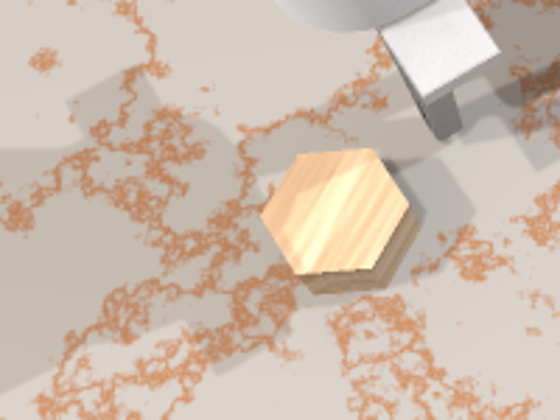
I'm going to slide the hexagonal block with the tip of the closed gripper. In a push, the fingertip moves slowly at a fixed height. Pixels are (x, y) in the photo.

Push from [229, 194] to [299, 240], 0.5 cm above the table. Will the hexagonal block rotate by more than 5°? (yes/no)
yes
